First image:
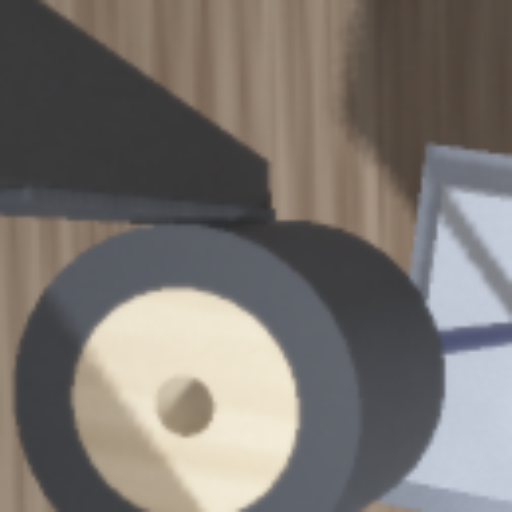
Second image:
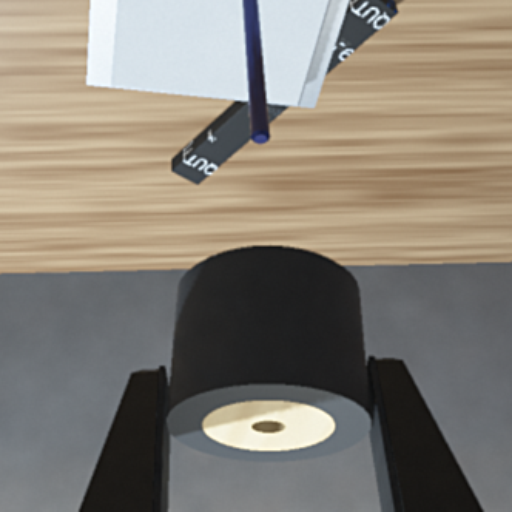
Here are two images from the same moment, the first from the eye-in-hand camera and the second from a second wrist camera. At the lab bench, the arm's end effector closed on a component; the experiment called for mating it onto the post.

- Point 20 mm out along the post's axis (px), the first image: [295, 361]
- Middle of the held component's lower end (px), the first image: [302, 370]
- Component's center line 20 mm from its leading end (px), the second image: [268, 414]
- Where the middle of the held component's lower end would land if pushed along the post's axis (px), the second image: [258, 161]
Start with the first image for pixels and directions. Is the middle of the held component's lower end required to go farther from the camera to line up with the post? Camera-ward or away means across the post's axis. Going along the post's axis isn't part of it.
Yes
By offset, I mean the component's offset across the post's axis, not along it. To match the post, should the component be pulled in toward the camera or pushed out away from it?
Pushed out
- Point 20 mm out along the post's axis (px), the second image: [267, 225]
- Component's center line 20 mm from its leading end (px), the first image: [196, 402]
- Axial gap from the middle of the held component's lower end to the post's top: 29 mm
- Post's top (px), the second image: [260, 139]
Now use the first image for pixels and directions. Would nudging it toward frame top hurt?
No
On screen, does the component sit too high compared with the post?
No
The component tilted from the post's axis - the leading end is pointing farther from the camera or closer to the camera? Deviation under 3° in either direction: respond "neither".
Farther
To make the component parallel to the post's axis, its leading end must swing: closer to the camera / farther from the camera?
Closer
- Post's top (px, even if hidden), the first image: [380, 350]
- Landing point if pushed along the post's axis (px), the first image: [426, 352]
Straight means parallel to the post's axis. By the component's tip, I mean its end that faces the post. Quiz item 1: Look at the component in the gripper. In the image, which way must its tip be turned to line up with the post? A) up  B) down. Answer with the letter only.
B
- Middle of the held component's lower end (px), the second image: [268, 292]
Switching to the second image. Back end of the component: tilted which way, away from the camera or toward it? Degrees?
Away from the camera, 4°
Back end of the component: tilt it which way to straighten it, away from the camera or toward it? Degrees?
Toward the camera, 4°
